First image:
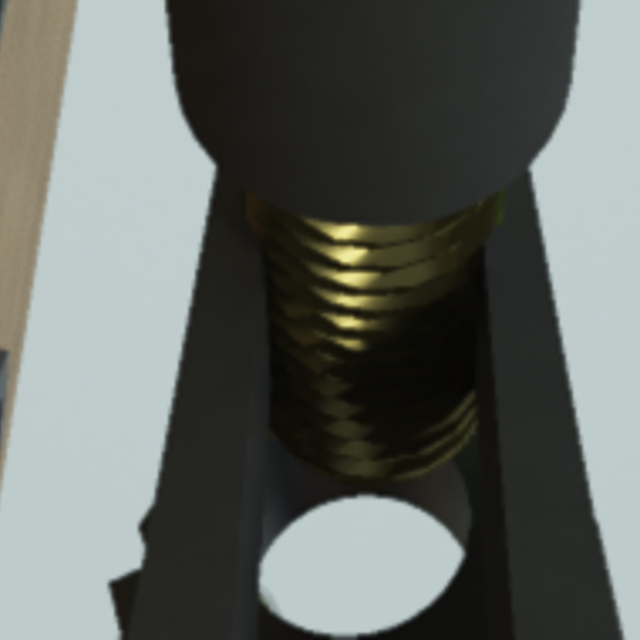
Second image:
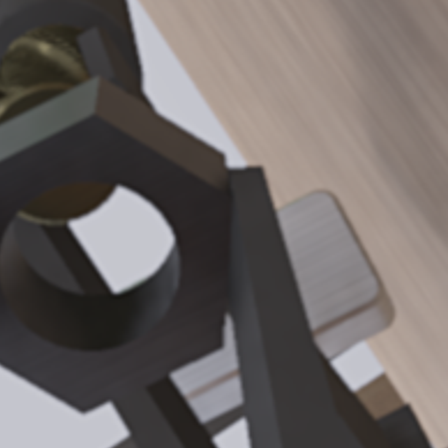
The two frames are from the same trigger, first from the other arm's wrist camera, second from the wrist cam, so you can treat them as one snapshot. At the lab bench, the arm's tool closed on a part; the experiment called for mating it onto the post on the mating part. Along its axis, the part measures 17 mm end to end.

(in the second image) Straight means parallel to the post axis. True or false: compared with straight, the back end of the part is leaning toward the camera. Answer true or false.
false

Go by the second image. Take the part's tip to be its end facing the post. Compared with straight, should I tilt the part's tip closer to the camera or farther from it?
Farther from the camera.

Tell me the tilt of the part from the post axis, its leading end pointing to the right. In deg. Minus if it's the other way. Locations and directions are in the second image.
+3

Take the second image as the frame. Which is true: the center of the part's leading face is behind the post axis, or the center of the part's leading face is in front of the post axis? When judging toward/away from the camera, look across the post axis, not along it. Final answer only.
behind

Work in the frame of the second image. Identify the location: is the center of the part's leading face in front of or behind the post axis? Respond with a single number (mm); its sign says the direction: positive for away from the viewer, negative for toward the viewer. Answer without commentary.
+5

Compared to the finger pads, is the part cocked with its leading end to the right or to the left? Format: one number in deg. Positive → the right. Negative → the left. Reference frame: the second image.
+3
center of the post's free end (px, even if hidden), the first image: [372, 383]
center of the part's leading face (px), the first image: [349, 517]
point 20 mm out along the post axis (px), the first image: [372, 490]
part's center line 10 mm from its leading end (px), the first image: [357, 568]
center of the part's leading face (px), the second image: [94, 217]
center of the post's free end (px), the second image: [54, 155]
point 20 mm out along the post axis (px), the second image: [52, 198]
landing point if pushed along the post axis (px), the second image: [93, 193]
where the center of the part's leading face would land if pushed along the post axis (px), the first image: [348, 460]
